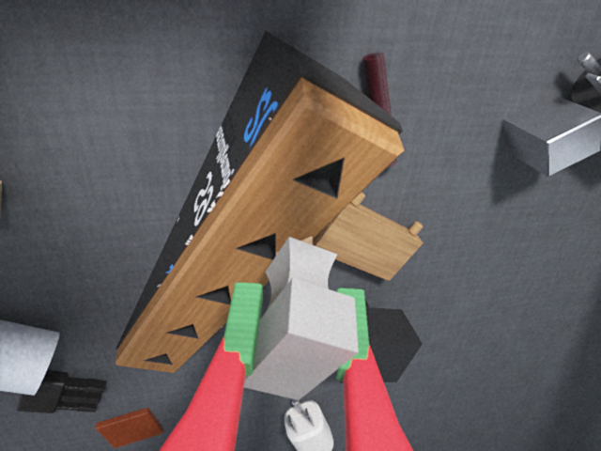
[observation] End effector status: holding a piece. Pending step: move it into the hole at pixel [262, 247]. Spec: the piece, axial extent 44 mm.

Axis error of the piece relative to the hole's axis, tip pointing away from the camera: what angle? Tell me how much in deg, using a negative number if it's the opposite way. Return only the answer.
+6
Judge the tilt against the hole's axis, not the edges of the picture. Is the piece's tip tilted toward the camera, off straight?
No.
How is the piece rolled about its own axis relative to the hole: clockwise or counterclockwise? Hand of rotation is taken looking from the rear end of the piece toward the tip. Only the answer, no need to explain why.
counterclockwise
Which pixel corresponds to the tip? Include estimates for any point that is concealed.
(300, 250)
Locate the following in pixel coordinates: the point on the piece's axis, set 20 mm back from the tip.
(298, 298)
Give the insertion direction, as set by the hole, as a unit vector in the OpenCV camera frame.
[-0.07, -0.77, 0.64]
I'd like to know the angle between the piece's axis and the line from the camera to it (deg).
48°
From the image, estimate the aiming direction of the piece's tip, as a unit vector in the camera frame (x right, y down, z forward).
[0.04, -0.70, 0.71]
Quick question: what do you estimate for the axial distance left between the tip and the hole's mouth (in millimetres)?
2.2 mm
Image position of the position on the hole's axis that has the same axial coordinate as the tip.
(262, 252)
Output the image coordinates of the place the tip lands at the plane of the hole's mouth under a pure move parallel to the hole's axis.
(300, 245)
